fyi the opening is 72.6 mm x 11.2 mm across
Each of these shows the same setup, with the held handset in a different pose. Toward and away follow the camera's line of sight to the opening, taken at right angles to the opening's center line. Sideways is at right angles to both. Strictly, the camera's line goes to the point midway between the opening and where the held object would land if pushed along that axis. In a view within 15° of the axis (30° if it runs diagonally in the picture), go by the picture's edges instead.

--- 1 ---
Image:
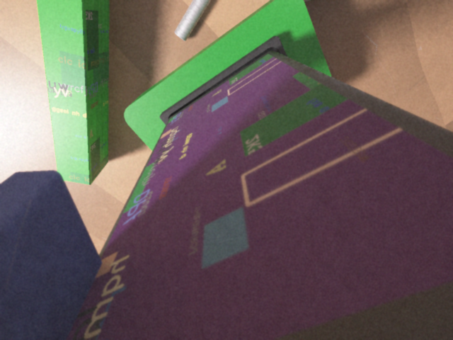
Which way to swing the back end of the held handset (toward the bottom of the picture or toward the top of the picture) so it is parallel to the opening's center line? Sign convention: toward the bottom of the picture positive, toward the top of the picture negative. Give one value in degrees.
0
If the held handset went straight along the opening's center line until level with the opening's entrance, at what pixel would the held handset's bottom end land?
(220, 92)

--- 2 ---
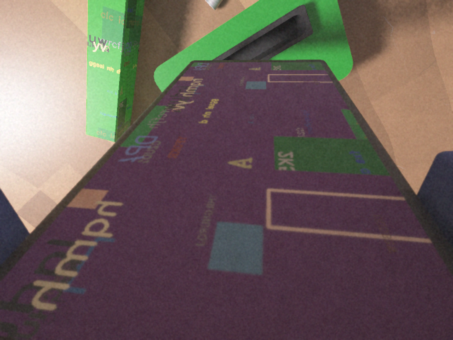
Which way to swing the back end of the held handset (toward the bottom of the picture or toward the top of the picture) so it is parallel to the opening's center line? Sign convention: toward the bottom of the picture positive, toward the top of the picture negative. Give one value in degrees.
-8
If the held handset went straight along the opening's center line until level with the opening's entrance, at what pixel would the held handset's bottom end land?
(250, 62)

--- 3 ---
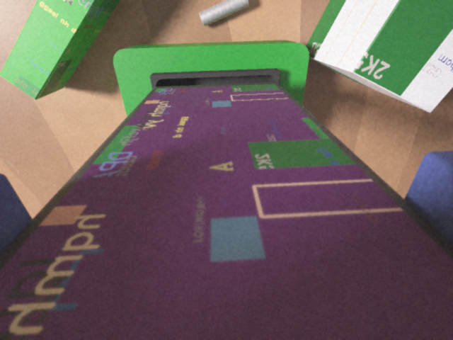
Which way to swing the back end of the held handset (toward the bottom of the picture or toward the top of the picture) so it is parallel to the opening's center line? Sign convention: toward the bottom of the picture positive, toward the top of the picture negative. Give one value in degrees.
0
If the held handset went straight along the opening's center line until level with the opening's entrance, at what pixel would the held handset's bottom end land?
(216, 86)

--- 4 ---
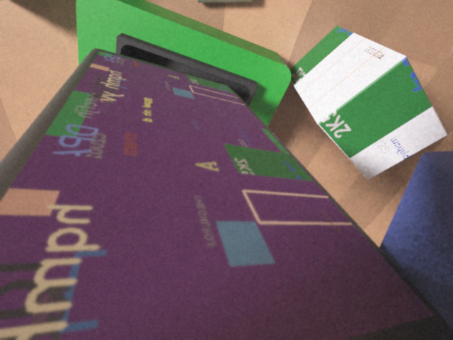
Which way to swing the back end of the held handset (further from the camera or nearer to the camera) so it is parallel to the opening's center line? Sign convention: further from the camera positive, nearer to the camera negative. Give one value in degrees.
10
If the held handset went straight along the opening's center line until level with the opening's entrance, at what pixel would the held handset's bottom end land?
(171, 71)

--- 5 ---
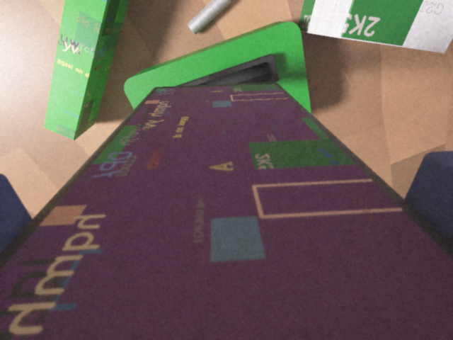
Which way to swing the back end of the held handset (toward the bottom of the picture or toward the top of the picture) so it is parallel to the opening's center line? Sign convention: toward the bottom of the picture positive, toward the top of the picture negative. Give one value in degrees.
1
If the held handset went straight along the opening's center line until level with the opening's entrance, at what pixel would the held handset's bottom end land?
(217, 83)

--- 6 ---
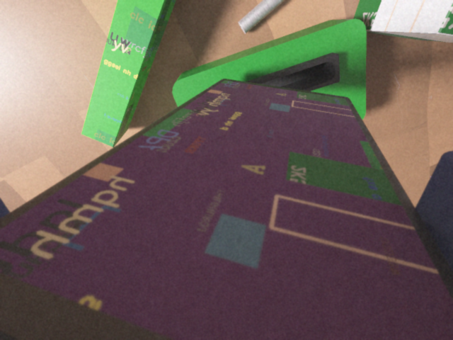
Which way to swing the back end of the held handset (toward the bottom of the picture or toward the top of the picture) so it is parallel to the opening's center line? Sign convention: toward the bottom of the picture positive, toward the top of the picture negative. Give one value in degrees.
0
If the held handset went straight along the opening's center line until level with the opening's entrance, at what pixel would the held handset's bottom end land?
(274, 88)

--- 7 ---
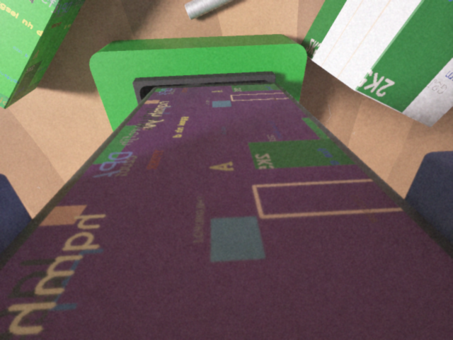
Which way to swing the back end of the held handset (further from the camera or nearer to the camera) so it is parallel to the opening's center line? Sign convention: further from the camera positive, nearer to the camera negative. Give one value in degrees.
7
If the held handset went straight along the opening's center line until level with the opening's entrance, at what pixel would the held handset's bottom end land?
(216, 91)

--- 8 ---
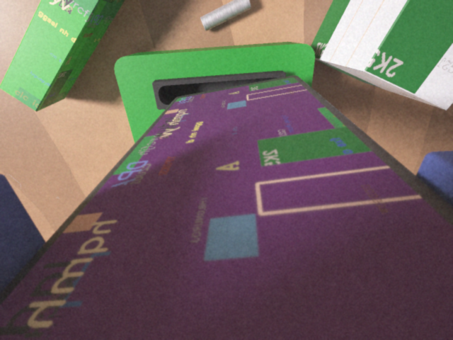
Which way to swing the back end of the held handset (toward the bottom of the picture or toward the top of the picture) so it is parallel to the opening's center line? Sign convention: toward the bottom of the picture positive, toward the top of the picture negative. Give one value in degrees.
-1
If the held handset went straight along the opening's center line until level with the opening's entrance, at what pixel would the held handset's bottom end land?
(233, 90)
